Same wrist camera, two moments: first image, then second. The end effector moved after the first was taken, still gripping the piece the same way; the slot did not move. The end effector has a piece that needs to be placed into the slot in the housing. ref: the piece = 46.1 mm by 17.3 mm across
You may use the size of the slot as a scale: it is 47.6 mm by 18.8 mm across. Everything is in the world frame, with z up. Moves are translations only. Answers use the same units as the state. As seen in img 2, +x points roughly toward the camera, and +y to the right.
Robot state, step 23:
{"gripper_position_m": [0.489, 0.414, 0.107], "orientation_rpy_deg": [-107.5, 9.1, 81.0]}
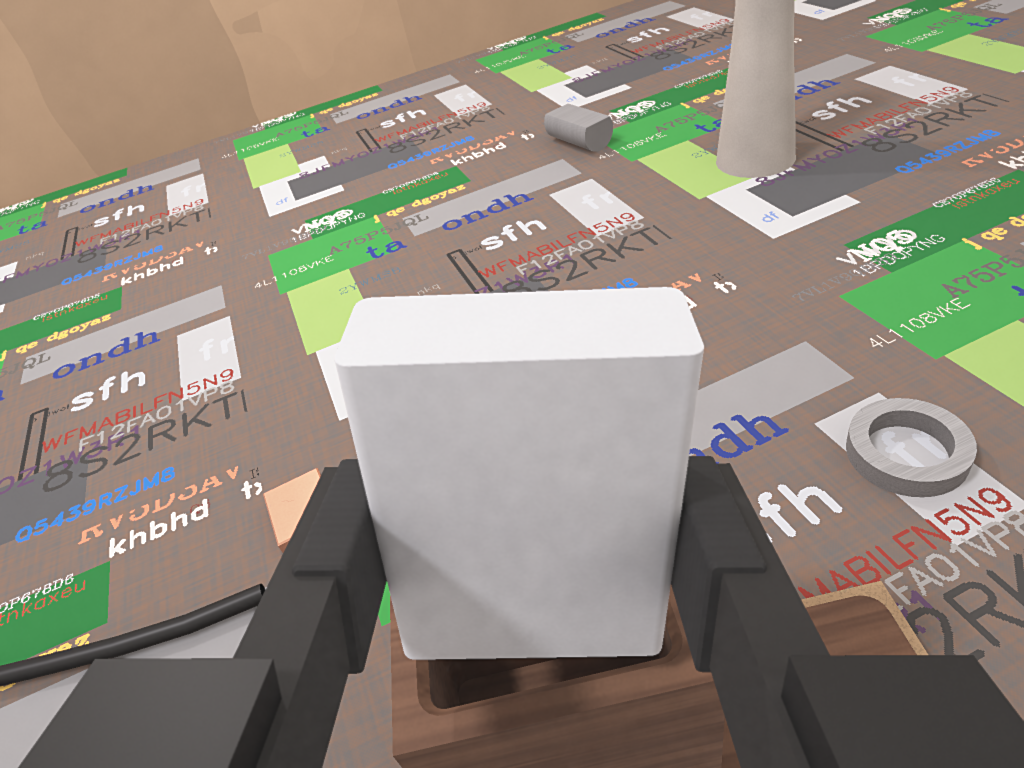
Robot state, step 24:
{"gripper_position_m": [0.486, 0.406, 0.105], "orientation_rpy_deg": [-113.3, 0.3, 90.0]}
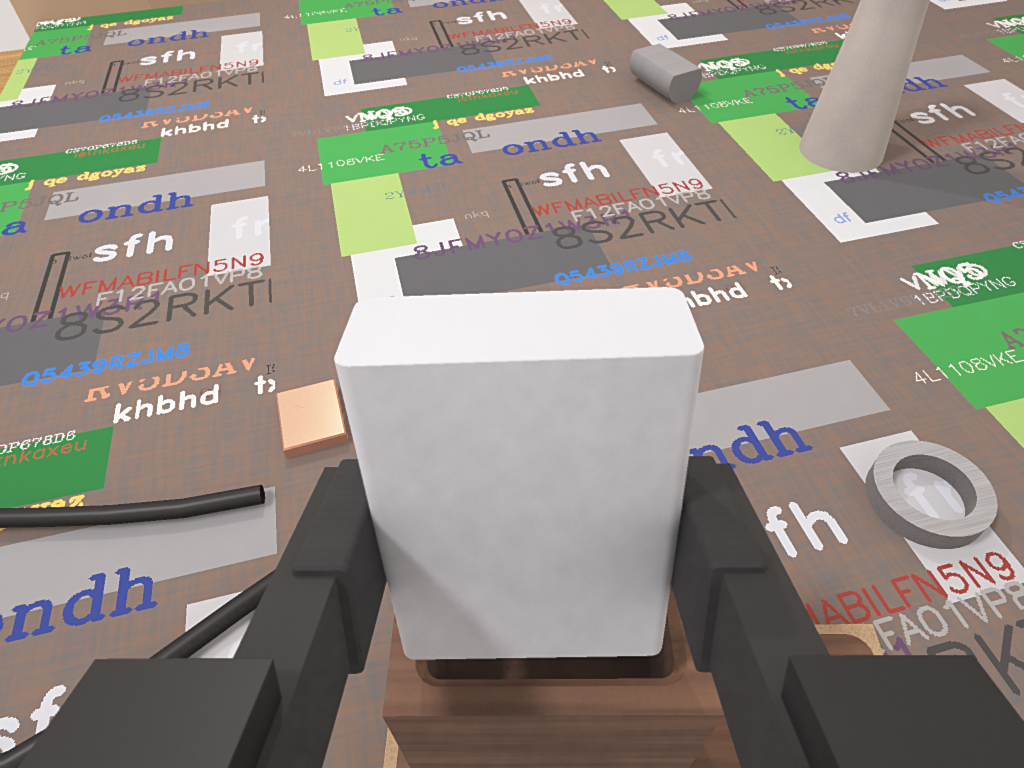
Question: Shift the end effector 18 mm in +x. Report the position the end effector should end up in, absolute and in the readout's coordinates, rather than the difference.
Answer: [0.504, 0.406, 0.105]

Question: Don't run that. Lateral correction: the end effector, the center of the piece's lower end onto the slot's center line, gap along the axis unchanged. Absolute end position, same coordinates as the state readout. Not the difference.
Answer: [0.485, 0.409, 0.105]

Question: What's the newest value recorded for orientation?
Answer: [-113.3, 0.3, 90.0]
